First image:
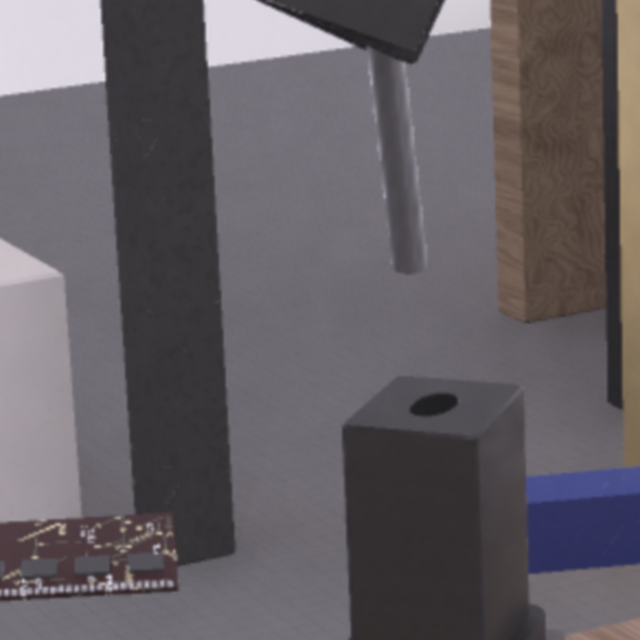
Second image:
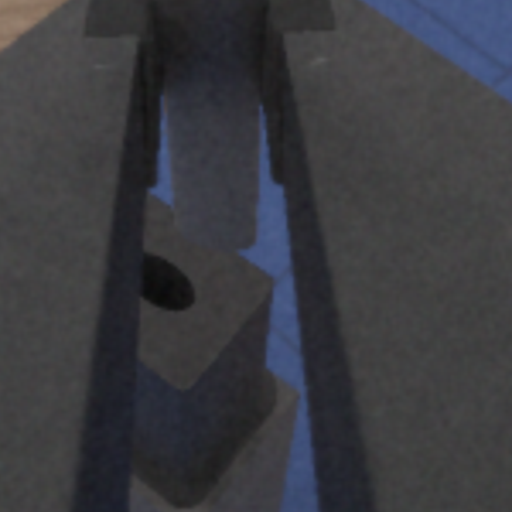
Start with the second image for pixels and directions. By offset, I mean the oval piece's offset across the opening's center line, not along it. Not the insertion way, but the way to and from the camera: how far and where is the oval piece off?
4.8 mm too close to the camera
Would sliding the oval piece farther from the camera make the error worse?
No
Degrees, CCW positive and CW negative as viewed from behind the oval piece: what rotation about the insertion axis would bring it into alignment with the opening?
-23°
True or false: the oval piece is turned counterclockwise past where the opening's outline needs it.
True
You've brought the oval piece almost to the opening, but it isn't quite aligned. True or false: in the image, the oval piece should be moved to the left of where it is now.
True
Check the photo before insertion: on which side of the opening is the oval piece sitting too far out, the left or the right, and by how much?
The right, 6.3 mm
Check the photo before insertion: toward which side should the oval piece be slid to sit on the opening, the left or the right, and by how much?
The left, 6.3 mm
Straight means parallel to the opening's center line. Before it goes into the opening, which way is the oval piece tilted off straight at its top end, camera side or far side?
Camera side
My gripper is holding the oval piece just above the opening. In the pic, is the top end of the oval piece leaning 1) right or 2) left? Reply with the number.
2
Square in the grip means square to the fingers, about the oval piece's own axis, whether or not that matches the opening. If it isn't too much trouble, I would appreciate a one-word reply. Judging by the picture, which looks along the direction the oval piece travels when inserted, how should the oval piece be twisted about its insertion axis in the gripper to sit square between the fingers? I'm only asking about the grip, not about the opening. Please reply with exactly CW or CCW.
CCW
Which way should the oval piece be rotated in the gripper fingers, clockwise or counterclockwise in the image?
Counterclockwise
